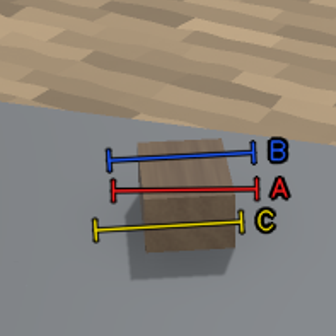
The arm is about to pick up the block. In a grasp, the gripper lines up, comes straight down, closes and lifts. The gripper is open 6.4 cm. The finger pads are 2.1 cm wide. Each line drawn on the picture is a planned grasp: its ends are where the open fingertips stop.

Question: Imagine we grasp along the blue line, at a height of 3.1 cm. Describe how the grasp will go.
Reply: The fingers miss it, and close on air.
